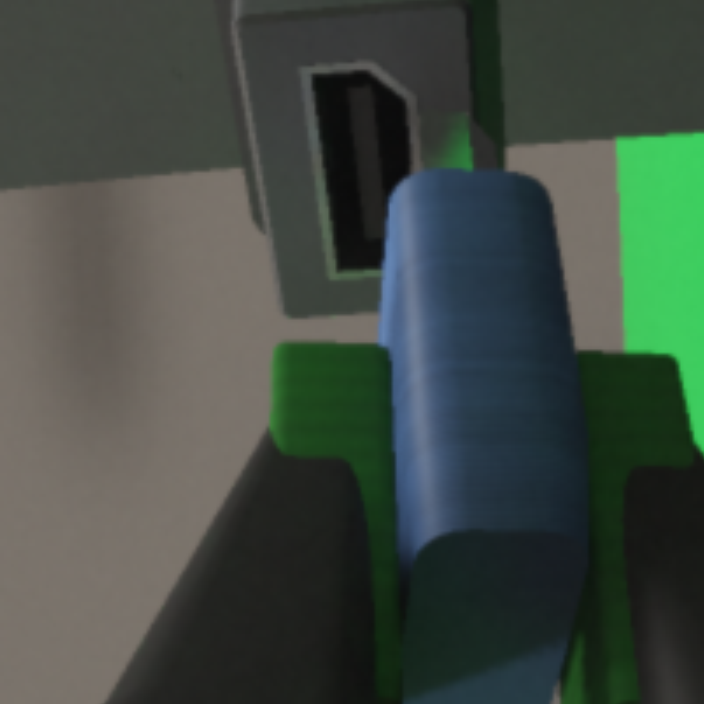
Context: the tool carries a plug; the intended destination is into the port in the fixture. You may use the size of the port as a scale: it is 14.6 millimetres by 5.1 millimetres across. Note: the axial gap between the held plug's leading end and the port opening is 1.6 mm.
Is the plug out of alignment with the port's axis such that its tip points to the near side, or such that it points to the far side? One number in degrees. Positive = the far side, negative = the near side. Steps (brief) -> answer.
Tip at [446, 207]
30 mm back along its center line: [479, 629]
If it were straight, that would be at [479, 629]
The difference has a component of 0.0 px to the near side
At about 13.15 px/mm, that's 0.0 / 13.15 = 0.0 mm
Its back end leans asin(0.0 / 30) = 0° that way
Final answer: 0
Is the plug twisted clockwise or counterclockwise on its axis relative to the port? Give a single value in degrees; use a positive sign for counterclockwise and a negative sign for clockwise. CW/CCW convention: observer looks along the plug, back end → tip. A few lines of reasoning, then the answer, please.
Across its tip, its midline runs from [408, 206] to [485, 209]
Matched to the port, that would run from [408, 210] to [485, 204]
So it's rolled about 8° clockwise
Final answer: -8
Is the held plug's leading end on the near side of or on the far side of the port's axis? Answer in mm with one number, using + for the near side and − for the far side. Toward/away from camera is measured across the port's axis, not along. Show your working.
Tip at [446, 207], port at [368, 173]
Gap along the axis ≈ 1.6 mm
Pushed straight in, it lands at [445, 190]
Its miss has a component of 21.1 px to the far side
Scale that way ≈ 13.51 px/mm
Offset = 21.1 / 13.51 = 1.6 mm
Final answer: -1.6
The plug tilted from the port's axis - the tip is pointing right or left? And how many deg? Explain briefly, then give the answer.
Tip at [446, 207]
30 mm back along its center line: [479, 629]
If it were straight, that would be at [479, 629]
The difference has a component of 0.0 px left
At about 22.09 px/mm, that's 0.0 / 22.09 = 0.0 mm
Its back end leans asin(0.0 / 30) = 0° that way
Final answer: 0°
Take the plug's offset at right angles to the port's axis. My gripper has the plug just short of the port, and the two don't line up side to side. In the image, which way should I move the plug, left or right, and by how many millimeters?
Left, 4.4 mm
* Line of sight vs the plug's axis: 39°
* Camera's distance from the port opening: 9.7 cm
